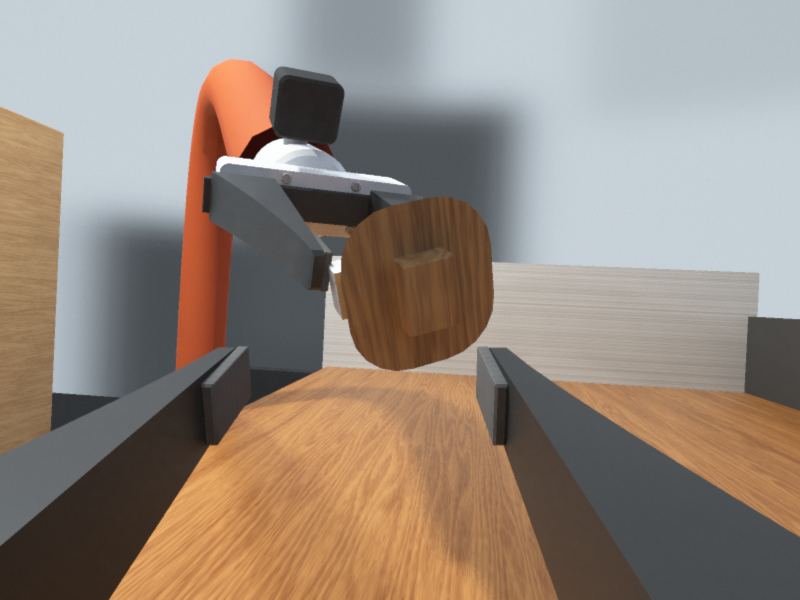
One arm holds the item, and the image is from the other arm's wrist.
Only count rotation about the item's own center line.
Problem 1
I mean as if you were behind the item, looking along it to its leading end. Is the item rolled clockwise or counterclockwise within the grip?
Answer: Clockwise
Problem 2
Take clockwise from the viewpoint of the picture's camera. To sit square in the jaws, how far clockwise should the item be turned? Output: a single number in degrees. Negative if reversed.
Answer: 17
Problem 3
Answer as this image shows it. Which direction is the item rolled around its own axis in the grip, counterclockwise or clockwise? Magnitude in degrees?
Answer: 17° counterclockwise
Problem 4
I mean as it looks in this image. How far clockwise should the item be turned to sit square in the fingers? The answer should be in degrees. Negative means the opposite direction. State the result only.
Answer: 17
